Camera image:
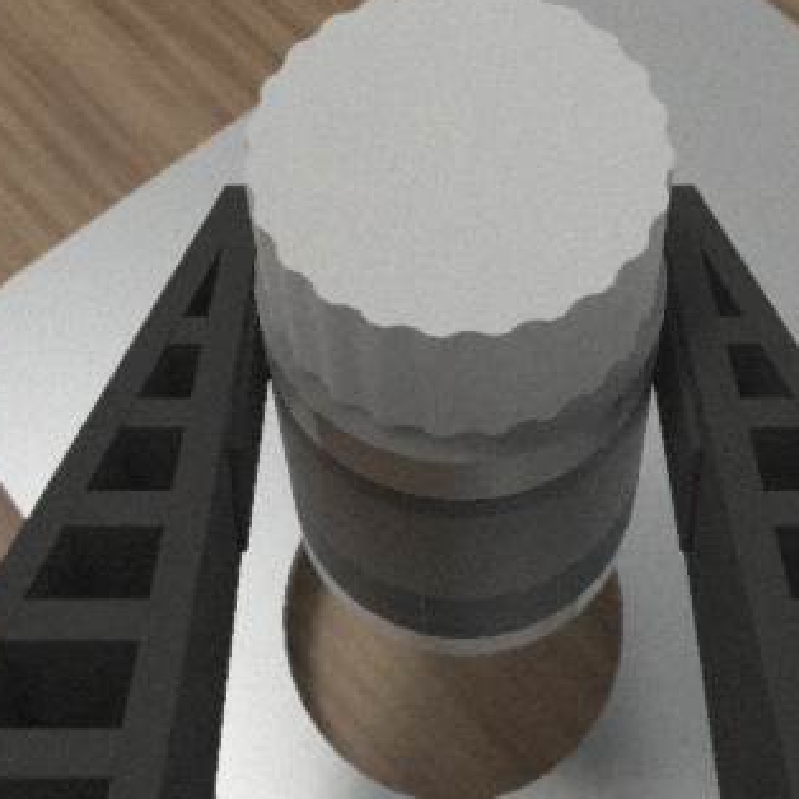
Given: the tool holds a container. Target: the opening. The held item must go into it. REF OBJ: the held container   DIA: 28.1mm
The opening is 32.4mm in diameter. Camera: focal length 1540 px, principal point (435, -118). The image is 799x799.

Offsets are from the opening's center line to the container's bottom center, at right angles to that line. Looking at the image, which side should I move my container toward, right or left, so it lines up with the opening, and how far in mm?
Left, 0.8 mm

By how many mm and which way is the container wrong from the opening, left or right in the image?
0.8 mm right

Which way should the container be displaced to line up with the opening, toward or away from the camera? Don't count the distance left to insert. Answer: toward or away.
toward

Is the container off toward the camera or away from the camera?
away from the camera

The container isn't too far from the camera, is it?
Yes, it is.

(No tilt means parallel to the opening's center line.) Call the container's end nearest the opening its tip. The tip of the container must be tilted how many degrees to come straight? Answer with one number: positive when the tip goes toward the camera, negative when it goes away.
-4°

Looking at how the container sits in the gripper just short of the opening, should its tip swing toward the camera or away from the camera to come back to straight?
Its tip should swing 4° away from the camera.
